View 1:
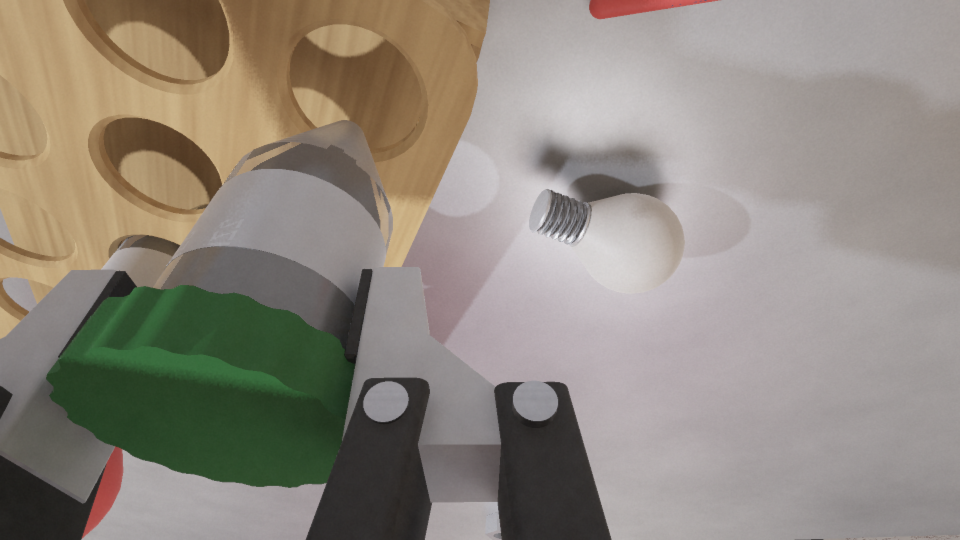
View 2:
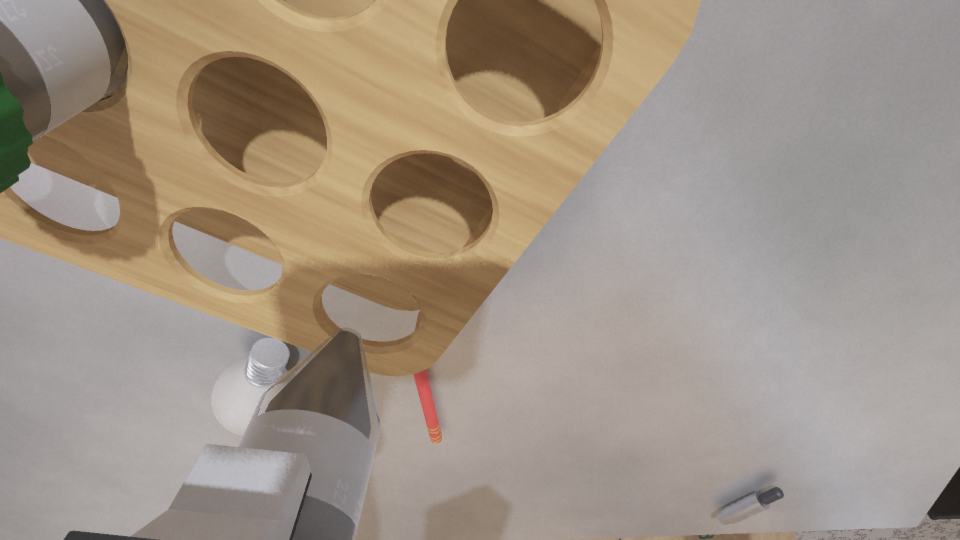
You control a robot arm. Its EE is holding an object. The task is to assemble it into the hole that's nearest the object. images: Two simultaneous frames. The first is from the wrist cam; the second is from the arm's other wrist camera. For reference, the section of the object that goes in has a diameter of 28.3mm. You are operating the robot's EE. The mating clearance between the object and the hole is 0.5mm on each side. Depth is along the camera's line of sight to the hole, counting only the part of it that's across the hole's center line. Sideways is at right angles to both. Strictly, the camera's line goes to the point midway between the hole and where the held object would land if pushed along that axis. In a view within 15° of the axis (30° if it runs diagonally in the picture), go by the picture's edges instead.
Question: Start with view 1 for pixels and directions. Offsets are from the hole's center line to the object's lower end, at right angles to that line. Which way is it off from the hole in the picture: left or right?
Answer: Right
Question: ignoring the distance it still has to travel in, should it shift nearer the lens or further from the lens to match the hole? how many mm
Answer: nearer the lens, 3.5 mm
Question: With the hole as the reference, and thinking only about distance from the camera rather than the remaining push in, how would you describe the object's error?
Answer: Further from the camera than the target
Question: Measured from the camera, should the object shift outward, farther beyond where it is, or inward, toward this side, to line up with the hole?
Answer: Inward
